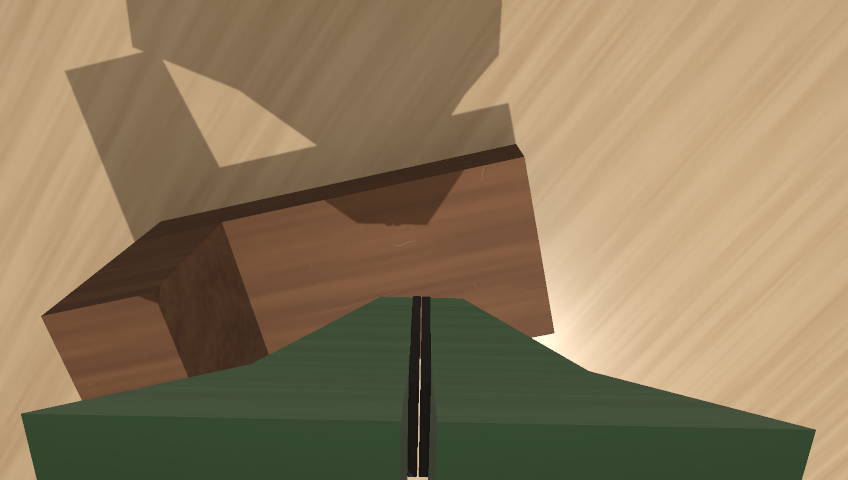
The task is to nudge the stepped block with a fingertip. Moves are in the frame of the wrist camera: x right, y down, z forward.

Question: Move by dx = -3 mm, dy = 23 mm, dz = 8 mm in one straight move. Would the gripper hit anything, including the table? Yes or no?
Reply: No

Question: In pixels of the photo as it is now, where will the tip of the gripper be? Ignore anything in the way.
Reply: [407, 454]

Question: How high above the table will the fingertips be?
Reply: 40 mm

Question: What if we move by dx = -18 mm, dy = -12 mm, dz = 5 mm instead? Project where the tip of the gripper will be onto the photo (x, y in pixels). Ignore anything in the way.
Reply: [319, 263]

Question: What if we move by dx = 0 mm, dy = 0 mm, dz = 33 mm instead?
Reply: [421, 314]

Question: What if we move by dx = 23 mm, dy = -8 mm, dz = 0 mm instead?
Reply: [555, 292]

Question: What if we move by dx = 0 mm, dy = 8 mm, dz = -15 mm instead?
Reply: [420, 412]
